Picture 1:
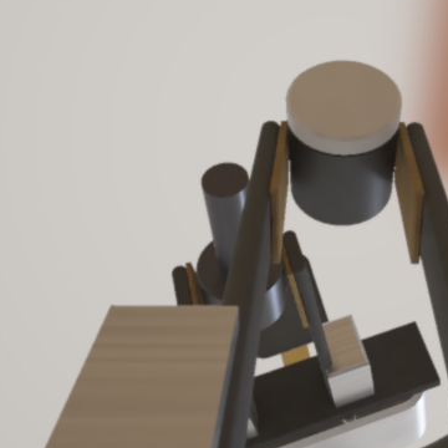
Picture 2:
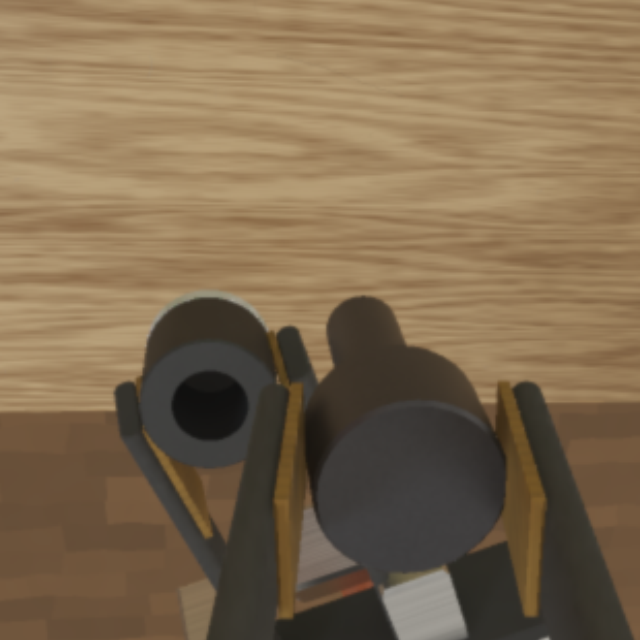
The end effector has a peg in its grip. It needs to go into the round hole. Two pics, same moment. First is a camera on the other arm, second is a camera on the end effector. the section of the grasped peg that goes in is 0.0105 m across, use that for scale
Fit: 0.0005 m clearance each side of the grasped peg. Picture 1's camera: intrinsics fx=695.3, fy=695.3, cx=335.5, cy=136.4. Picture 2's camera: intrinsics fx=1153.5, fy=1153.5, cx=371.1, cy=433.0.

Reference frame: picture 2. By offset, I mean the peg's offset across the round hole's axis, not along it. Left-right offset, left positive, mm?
-24 mm
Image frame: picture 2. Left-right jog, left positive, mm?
24 mm
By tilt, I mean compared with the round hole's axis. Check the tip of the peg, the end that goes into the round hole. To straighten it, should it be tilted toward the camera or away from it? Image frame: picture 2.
Away from it
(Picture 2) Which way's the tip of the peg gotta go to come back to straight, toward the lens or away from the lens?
Away
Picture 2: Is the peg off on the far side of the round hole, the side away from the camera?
No
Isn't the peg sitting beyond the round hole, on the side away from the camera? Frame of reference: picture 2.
No
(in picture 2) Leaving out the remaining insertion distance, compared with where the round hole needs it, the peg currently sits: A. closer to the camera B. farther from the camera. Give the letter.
A
